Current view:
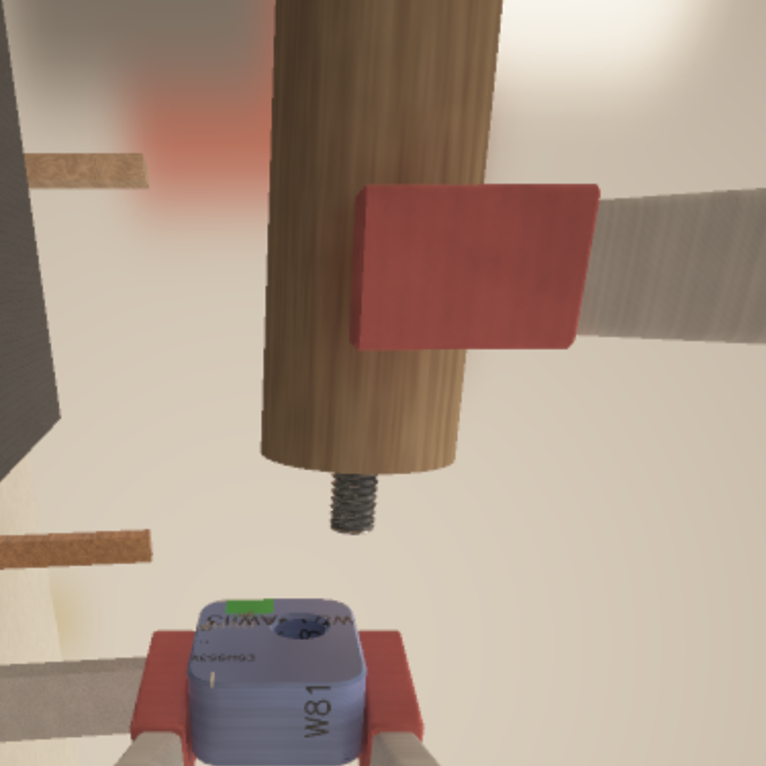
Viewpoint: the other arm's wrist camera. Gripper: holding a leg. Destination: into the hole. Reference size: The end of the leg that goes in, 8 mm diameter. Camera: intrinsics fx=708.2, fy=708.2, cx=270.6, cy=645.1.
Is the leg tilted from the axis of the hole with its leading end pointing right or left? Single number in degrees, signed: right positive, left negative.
-1
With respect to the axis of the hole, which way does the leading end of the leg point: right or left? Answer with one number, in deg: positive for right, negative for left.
-1
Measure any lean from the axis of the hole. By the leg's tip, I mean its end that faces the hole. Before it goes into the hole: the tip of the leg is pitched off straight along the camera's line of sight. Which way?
Toward the lens
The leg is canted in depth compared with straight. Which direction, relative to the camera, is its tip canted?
Toward the camera
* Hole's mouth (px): [299, 625]
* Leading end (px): [351, 528]
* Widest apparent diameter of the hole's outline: 51 px
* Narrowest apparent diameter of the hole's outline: 22 px
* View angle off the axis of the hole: 64 deg
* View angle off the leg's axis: 74 deg
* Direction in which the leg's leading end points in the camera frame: [-0.02, 0.90, 0.43]
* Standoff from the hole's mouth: 18.3 mm
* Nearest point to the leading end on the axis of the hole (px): [301, 529]
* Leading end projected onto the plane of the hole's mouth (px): [346, 624]
